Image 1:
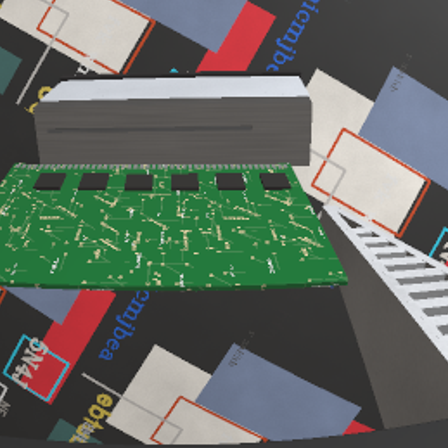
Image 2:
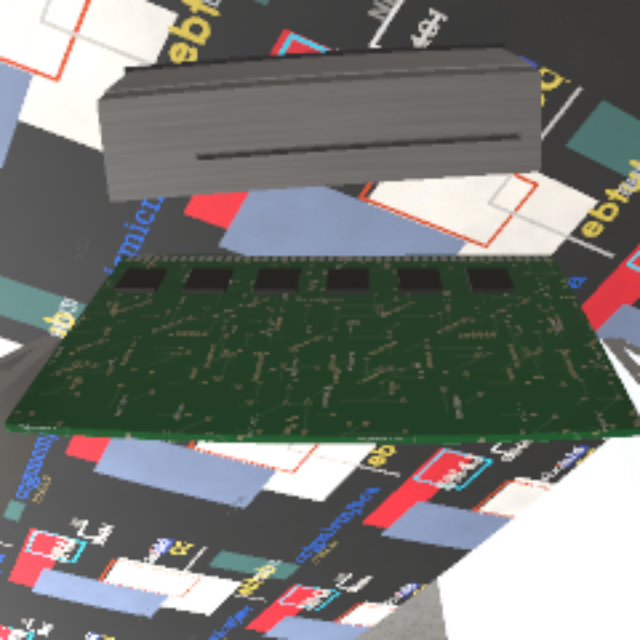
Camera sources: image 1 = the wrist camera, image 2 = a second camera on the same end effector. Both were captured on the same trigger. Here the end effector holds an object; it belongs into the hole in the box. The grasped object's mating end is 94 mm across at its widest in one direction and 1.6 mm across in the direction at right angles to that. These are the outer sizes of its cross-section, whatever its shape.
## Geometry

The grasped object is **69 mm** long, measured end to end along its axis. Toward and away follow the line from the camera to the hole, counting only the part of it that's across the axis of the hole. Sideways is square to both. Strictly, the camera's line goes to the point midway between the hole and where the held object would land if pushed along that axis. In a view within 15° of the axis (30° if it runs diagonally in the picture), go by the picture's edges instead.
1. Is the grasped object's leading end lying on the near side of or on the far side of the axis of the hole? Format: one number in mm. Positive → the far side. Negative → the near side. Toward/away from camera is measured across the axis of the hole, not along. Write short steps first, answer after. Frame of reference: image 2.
Image 2: leading end at [336, 258], hole at [361, 145]
Image 1: leading end at [150, 166], hole at [146, 129]
Let g be the gap along the axis, d the offset away from image 2's camera, and s the offset to the right in image 2
s ≈ -12.0 mm
In image 2 it looks 21.4 mm out along the axis: 0.25 g + 0.96 d + 0.1 s = 21.4
In image 1 it looks 10.8 mm out along the axis: 0.35 g - 0.78 d + 0.53 s = 10.8
Solving: g = 64.2 mm, d = 6.8 mm
So: 6.8
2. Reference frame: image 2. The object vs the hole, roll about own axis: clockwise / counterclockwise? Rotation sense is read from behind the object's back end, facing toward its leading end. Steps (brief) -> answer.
Across its leading end, its midline runs from [135, 258] to [541, 257]
Matched to the hole, that would run from [136, 266] to [542, 249]
So it's rolled about 2° clockwise
So: Clockwise
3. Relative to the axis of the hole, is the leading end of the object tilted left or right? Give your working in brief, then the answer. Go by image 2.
Leading end at [336, 258]
50 mm back along its center line: [324, 372]
If it were straight, that would be at [352, 372]
The difference has a component of 27.1 px left
At about 6.24 px/mm, that's 27.1 / 6.24 = 4.3 mm
Its back end leans asin(4.3 / 50) = 5° that way, so its leading end points right
So: Right
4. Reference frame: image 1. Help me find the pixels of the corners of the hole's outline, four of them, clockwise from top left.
[50, 128], [247, 125], [247, 130], [51, 132]
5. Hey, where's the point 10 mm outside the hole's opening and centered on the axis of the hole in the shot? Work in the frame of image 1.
[143, 136]
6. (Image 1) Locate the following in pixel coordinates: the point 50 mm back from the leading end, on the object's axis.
[143, 243]
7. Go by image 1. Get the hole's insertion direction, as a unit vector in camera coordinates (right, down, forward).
[0.07, -0.33, 0.94]
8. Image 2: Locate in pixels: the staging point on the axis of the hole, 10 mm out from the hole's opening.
[364, 153]
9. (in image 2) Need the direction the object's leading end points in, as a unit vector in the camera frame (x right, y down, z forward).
[-0.02, -0.33, 0.94]
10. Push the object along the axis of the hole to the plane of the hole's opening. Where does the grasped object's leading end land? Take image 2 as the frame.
[325, 176]
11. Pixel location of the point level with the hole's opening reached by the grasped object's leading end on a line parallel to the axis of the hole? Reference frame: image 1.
[169, 110]
